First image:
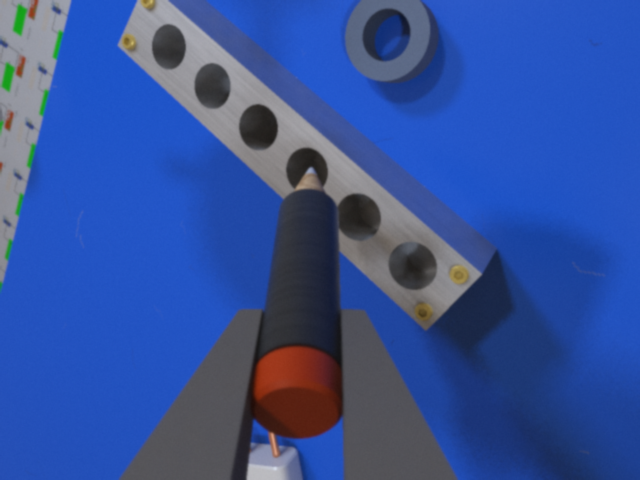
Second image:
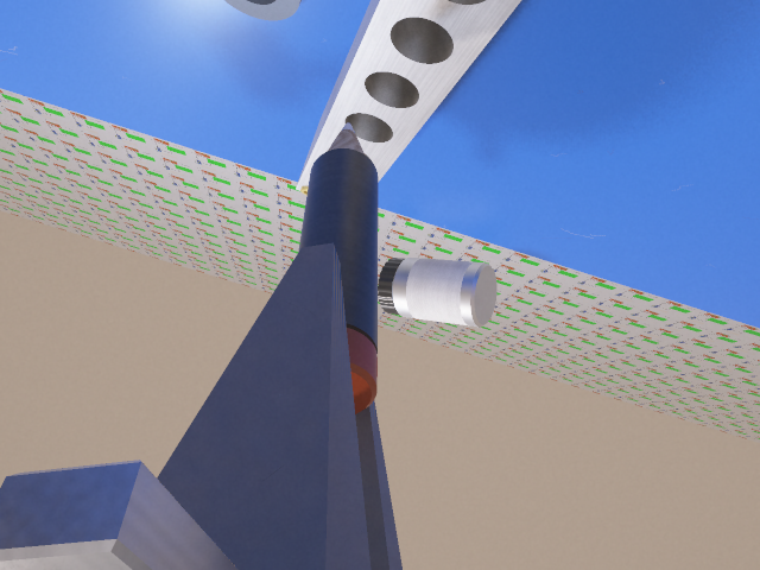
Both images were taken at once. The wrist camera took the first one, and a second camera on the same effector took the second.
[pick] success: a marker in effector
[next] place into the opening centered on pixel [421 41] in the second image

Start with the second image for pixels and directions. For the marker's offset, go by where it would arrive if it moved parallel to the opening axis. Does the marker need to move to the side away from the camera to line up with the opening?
No

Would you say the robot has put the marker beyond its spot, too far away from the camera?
Yes

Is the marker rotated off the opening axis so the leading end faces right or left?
Left

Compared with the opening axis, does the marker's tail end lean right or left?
Right

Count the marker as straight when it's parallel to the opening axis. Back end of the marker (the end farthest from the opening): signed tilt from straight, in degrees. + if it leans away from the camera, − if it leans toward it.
-32°

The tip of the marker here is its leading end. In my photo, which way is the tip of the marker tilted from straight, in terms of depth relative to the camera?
Away from the camera

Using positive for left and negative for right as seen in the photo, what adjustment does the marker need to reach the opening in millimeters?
-12.8 mm
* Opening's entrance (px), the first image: (358, 217)
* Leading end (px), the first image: (311, 169)
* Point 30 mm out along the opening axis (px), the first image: (325, 232)
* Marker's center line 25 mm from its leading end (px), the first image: (308, 208)
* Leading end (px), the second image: (348, 125)
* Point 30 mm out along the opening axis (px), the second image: (394, 130)
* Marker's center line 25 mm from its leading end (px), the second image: (344, 171)
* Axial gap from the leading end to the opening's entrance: 23.2 mm
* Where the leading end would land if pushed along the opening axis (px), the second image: (369, 62)
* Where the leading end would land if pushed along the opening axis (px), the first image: (337, 164)
